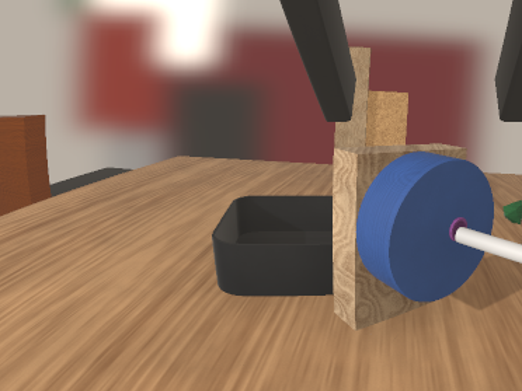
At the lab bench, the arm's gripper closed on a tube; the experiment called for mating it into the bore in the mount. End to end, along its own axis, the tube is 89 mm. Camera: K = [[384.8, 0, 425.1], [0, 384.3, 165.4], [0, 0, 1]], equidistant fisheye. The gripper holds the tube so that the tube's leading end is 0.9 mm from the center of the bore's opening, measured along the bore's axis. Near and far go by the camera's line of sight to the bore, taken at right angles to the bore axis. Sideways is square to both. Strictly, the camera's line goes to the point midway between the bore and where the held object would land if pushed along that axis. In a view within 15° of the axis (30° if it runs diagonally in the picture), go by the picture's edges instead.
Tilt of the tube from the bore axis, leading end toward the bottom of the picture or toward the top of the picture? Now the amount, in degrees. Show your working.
Leading end at (460, 234)
30 mm back along its center line: (506, 249)
If it were straight, that would be at (503, 250)
The difference has a component of 2.7 px toward the top of the picture
At about 1.94 px/mm, that's 2.7 / 1.94 = 1.4 mm
Its rear end leans asin(1.4 / 30) = 3° that way, so its leading end points toward the bottom of the picture
Final answer: Down, 3 deg

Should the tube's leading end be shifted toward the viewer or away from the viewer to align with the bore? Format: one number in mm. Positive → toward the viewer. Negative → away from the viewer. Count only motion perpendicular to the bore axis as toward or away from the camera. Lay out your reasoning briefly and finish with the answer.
Leading end at (460, 234), bore at (459, 229)
Gap along the axis ≈ 0.9 mm
Pushed straight in, it lands at (459, 234)
Its miss has a component of 1.1 px away from the viewer
Scale that way ≈ 1.1 px/mm
Offset = 1.1 / 1.1 = 1.0 mm
Final answer: 1.0

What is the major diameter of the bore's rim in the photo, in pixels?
19 px

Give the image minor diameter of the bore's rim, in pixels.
12 px

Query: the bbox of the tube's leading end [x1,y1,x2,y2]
[455, 226, 464, 242]

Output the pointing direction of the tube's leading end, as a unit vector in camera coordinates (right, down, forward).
[-0.75, -0.16, 0.64]

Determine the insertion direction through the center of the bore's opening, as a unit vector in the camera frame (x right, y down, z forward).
[-0.67, -0.17, 0.72]

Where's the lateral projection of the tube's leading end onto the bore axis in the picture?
(460, 230)

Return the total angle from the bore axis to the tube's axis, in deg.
7 deg
